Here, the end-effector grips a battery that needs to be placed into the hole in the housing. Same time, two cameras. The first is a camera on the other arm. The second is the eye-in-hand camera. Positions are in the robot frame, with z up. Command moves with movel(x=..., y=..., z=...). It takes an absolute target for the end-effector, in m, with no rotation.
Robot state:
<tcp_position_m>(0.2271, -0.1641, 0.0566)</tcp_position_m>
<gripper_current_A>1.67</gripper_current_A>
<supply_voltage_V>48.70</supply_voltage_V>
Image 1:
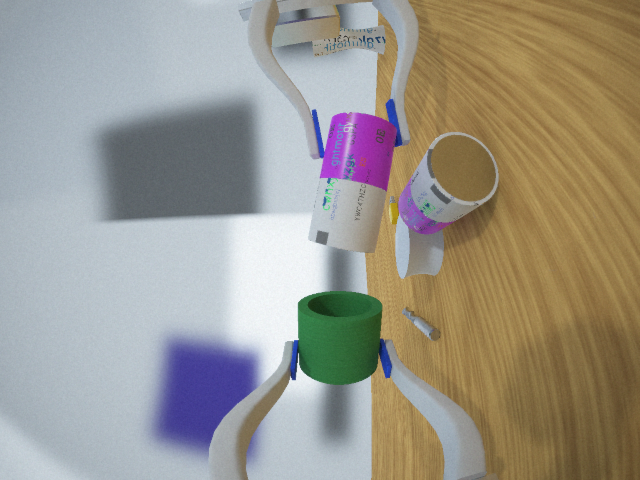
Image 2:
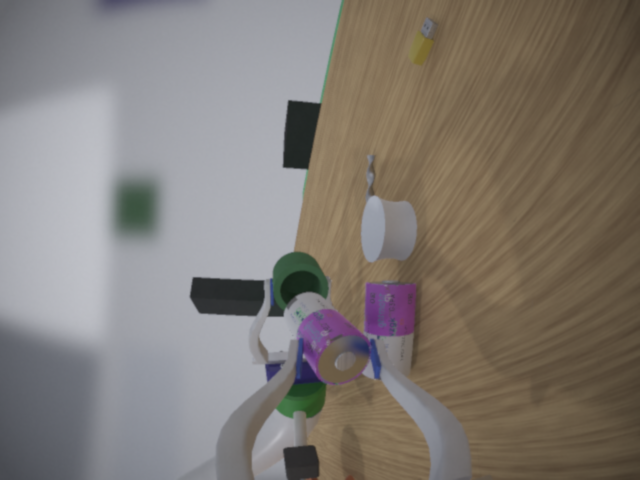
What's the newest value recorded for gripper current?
1.67 A
